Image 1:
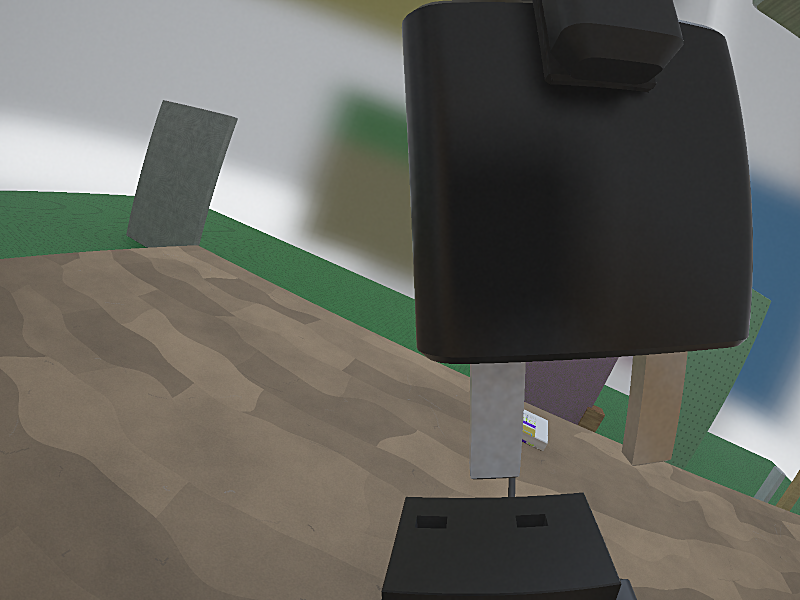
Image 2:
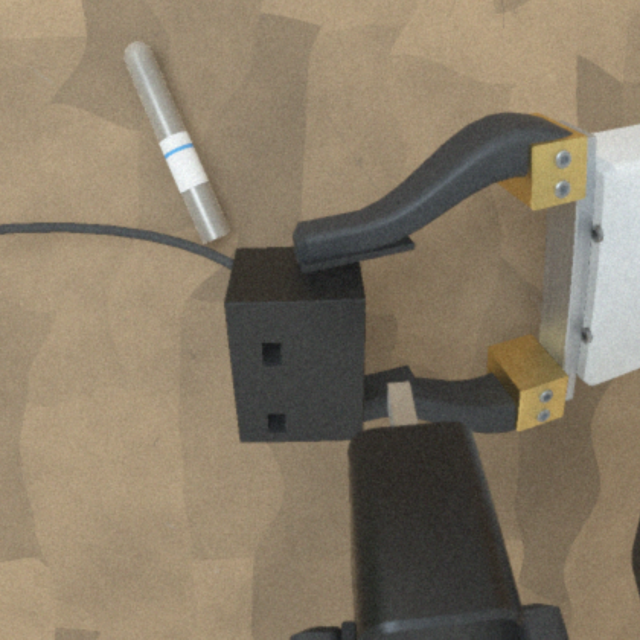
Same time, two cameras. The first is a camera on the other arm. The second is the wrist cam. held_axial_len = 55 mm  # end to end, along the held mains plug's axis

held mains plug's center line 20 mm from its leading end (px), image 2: (408, 510)
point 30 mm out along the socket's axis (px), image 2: (268, 478)
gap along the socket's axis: 29.4 mm
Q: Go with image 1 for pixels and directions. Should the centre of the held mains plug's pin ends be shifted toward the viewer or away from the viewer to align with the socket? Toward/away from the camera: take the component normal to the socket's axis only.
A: away
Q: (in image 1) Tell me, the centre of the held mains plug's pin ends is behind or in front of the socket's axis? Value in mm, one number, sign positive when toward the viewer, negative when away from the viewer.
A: 24.3
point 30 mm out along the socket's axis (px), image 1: (486, 397)
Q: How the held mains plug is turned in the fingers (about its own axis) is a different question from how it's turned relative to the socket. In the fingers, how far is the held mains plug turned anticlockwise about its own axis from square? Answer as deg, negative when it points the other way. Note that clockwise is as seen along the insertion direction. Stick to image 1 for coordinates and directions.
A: 0
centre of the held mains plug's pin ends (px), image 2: (397, 435)
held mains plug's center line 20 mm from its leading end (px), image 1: (585, 321)
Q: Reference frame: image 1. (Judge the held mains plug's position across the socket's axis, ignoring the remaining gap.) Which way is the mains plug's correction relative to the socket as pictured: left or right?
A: Left
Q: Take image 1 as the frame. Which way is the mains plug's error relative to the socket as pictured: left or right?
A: Right
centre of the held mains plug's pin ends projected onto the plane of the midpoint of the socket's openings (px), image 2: (382, 351)
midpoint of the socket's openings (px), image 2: (274, 390)
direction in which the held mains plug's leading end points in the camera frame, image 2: [0.05, -0.34, 0.94]
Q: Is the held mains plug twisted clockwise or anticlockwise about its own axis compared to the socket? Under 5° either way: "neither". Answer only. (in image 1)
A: neither
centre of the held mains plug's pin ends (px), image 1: (573, 467)
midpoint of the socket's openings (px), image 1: (481, 522)
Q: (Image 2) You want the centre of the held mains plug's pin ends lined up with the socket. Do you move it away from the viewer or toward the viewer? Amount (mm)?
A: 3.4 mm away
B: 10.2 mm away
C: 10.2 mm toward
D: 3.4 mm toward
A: B
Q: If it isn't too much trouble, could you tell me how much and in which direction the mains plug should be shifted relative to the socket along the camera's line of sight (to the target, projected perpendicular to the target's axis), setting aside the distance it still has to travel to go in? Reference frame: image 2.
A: 10.2 mm away from the camera
